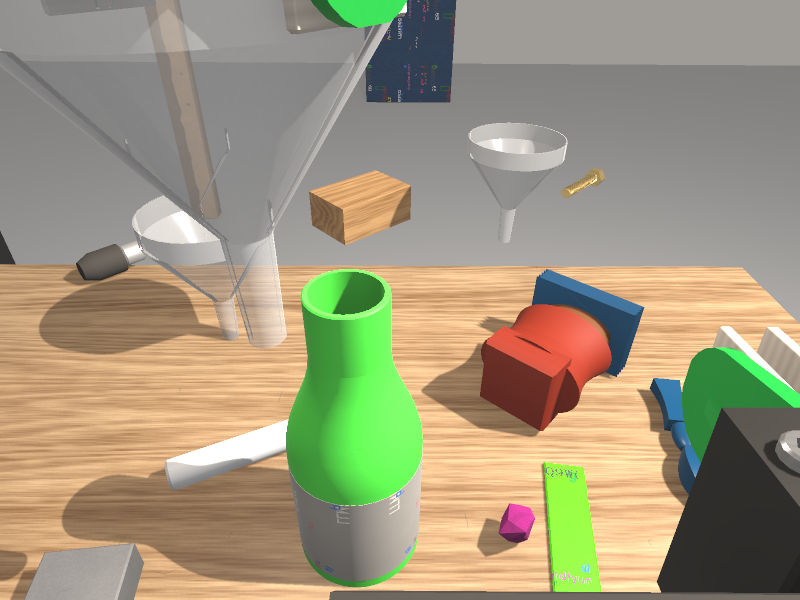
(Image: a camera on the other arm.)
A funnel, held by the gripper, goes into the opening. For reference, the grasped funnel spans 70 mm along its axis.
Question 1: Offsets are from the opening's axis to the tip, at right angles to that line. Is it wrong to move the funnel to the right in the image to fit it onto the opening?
No
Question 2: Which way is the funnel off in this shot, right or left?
It's off to the left.
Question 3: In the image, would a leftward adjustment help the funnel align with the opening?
No
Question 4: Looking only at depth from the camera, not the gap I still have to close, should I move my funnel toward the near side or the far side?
Toward the far side.
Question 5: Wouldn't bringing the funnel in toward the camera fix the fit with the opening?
No
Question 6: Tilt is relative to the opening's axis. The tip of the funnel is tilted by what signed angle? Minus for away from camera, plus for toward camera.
+2°
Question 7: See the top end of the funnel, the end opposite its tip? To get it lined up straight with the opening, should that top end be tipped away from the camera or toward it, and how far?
Toward the camera, 2 degrees.
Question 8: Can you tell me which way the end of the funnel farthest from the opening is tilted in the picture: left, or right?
Left
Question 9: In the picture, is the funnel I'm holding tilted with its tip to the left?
No
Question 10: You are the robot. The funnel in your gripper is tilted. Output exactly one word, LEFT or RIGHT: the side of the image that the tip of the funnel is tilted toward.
RIGHT
